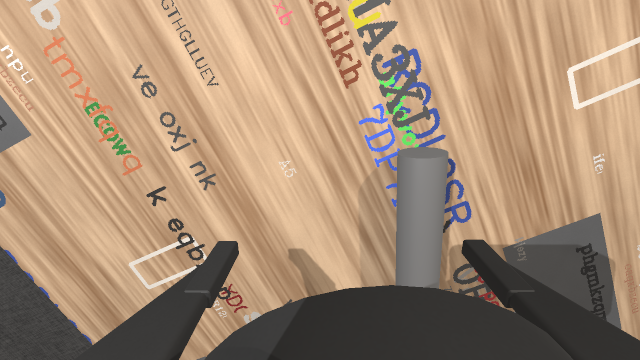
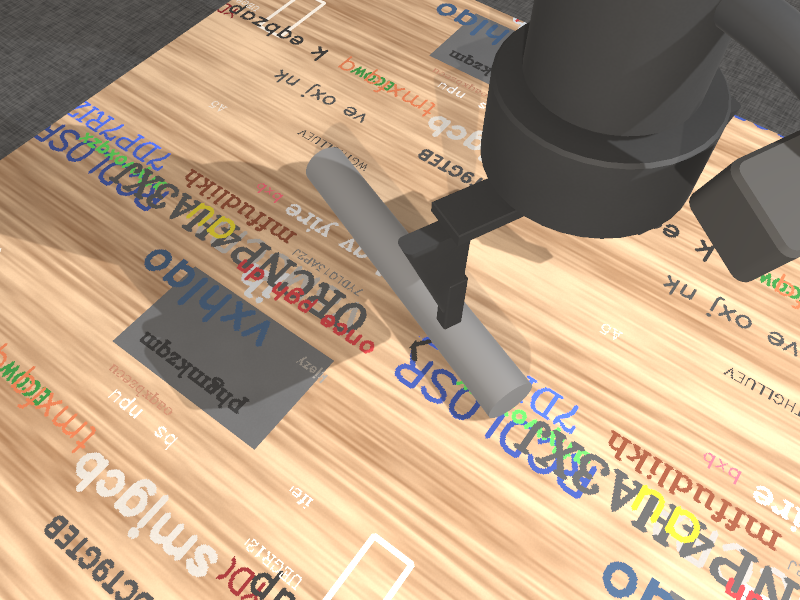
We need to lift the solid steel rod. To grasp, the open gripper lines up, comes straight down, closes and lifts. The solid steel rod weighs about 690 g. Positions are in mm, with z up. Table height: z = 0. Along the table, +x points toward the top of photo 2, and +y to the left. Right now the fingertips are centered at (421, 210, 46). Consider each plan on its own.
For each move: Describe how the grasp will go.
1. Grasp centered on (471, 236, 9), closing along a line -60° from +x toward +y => A finger hits the solid steel rod on the way in.
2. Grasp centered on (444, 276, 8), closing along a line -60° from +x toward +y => It's held firmly, and lifts cleanly.
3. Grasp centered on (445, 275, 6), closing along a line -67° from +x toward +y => It's held firmly, and lifts cleanly.
